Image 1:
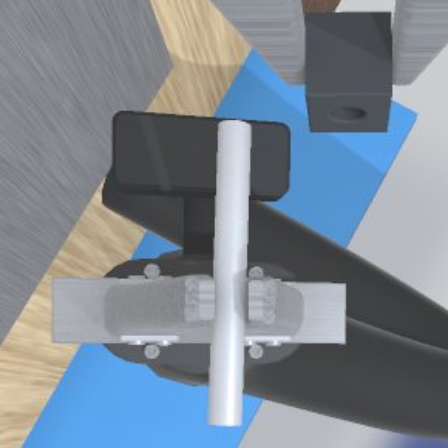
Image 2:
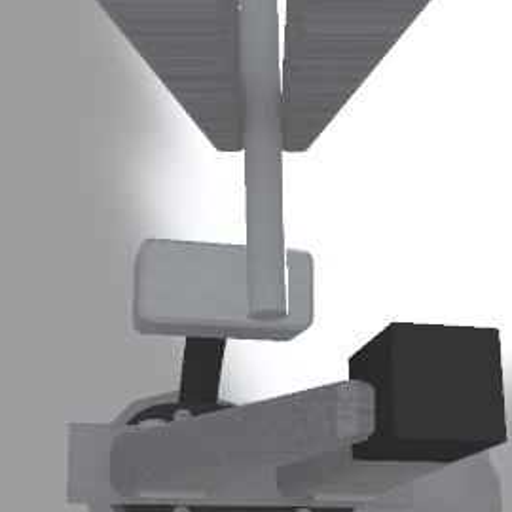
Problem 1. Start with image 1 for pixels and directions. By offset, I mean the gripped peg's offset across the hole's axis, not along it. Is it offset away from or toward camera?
Toward
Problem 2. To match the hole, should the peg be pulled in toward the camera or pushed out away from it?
Pushed out
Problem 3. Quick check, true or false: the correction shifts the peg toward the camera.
False
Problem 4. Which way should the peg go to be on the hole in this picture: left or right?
right
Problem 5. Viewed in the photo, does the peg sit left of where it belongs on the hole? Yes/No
Yes
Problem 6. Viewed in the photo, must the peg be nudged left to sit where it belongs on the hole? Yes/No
No
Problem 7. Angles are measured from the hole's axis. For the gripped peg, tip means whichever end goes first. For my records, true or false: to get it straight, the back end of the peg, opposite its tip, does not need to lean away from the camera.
True
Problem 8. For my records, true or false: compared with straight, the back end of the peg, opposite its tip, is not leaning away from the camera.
False
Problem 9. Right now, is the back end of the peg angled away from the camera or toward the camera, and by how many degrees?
Away from the camera, 2 degrees
